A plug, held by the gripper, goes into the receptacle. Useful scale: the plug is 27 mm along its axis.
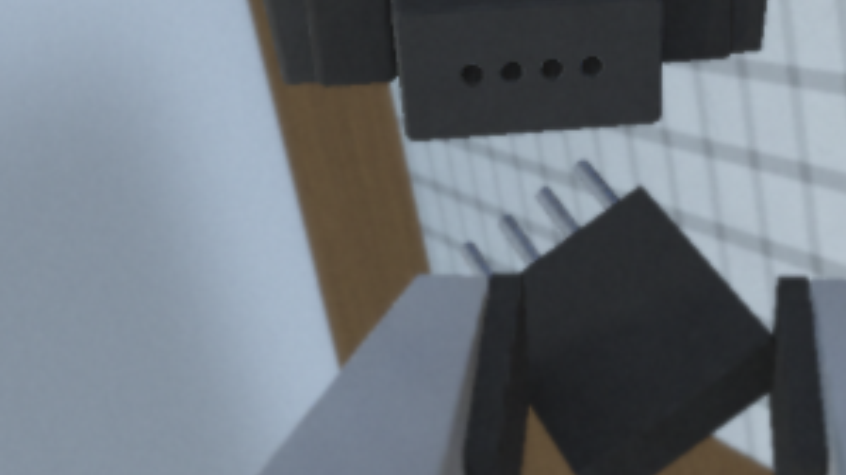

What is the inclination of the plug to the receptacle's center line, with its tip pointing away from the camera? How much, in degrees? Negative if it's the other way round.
-3

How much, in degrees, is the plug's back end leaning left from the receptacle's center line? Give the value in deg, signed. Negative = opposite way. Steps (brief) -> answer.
Tip at (524, 208)
20 mm back along its center line: (639, 361)
If it were straight, that would be at (553, 374)
The difference has a component of 86.9 px right
At about 15.33 px/mm, that's 86.9 / 15.33 = 5.7 mm
Its back end leans asin(5.7 / 20) = 17° that way, so its tip points left
Answer: -17

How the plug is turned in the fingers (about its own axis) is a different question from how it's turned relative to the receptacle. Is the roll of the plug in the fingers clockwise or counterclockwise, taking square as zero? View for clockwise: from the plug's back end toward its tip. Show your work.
Across its tip, its midline runs from (461, 254) to (588, 162)
Square in the fingers, that would run from (450, 227) to (596, 190)
So it's rolled about 26° counterclockwise
Answer: counterclockwise

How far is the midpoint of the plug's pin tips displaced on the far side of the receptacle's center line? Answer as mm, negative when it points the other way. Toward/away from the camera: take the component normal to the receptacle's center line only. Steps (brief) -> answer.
Tip at (524, 208), receptacle at (532, 71)
Gap along the axis ≈ 23.7 mm
Pushed straight in, it lands at (499, 62)
Its miss has a component of 14.6 px closer to the camera
Scale that way ≈ 10.41 px/mm
Offset = 14.6 / 10.41 = 1.4 mm
Answer: -1.4

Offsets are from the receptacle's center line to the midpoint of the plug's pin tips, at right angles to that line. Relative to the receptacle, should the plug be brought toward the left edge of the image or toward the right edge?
It should be brought toward the right edge.

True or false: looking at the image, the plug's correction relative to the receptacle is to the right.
True

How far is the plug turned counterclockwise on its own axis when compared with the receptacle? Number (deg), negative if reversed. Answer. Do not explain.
27

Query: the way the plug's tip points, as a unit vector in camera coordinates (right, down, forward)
[-0.44, -0.58, 0.69]
